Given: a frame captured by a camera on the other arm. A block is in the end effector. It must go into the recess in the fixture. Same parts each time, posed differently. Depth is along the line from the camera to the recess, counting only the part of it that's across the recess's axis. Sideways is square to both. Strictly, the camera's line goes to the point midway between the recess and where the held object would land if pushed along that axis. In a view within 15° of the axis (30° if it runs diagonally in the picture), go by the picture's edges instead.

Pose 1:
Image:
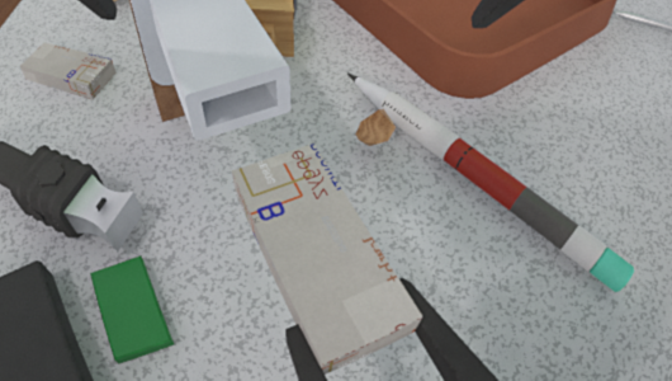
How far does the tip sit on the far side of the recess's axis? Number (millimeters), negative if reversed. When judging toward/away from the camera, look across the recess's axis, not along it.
0.0
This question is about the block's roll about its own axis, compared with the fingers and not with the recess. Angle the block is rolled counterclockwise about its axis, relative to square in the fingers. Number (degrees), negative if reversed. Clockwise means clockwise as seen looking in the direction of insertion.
0.0
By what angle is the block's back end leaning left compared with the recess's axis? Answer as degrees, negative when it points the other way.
0.0
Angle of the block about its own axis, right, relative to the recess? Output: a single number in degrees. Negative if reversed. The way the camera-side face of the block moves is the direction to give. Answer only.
0.0
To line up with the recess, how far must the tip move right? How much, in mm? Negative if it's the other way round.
0.0
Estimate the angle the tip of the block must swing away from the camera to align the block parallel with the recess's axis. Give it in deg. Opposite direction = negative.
0.0

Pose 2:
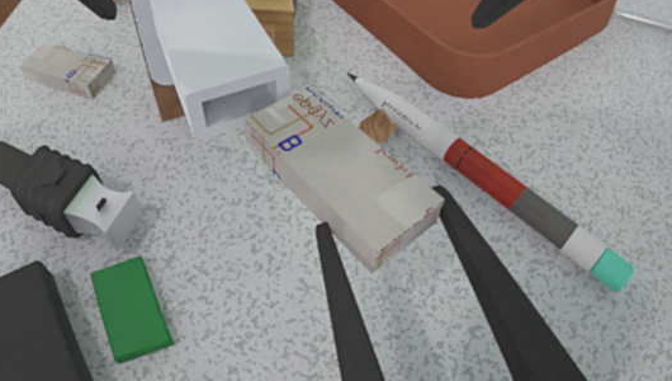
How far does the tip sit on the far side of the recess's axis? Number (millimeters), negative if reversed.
2.5
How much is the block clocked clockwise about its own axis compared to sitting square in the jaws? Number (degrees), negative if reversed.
9.0
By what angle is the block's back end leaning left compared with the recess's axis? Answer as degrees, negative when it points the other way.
-13.4
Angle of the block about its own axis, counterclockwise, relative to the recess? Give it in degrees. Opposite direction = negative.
-1.9
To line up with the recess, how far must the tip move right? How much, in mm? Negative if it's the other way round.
-7.1

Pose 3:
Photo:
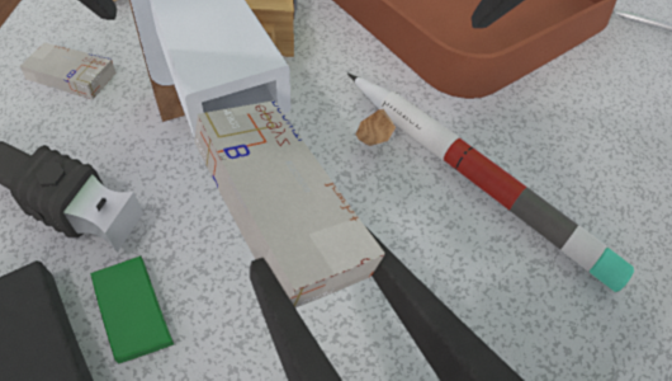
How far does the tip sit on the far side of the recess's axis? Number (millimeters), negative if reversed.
-6.2
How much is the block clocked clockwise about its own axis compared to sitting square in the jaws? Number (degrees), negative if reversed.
0.0
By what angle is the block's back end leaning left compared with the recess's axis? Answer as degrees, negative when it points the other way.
-4.0
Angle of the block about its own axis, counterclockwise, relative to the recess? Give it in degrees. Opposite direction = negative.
-14.1
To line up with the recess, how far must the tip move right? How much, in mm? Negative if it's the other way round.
3.3
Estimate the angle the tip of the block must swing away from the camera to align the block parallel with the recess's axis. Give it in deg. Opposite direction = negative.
2.3

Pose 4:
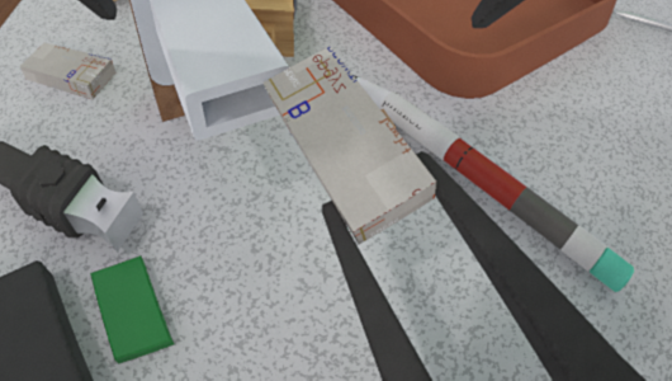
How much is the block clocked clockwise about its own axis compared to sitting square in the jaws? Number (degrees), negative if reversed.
0.1
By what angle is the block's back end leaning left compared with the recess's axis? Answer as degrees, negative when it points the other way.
-0.5
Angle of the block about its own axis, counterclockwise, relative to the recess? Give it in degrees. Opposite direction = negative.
15.8
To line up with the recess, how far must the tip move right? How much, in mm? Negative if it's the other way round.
-17.8
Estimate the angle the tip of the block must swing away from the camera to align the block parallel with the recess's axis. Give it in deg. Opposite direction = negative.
3.8

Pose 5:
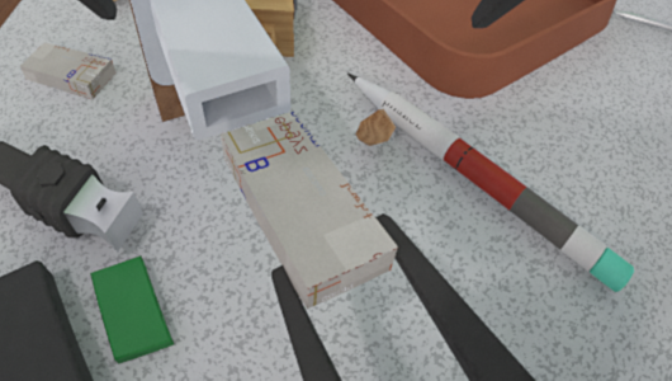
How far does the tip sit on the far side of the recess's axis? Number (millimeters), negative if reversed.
3.8
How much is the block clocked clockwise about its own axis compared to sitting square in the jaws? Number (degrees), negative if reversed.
15.5
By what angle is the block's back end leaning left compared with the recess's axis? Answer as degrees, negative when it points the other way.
-3.6
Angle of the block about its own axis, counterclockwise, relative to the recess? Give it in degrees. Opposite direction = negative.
-3.0
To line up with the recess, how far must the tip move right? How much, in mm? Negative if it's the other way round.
-0.4
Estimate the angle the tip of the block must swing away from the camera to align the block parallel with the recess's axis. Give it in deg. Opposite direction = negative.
-3.3

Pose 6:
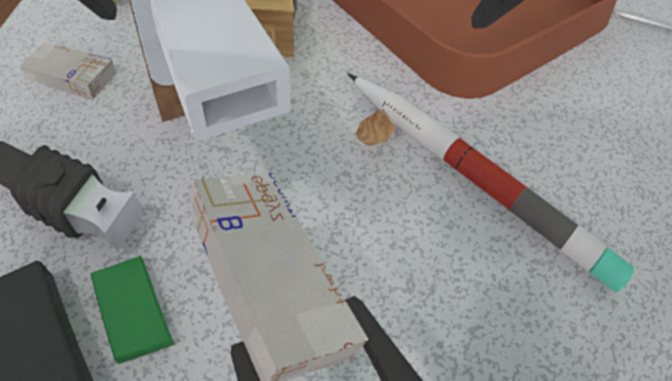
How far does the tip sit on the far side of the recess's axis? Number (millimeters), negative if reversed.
3.1
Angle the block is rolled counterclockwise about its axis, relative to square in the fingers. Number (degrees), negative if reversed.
-21.3
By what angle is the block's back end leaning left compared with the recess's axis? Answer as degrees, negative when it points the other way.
-1.4
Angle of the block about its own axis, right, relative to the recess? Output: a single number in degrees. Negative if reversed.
21.3
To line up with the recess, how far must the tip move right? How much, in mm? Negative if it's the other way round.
11.6
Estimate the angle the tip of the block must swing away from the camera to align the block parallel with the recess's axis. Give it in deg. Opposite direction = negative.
-0.9
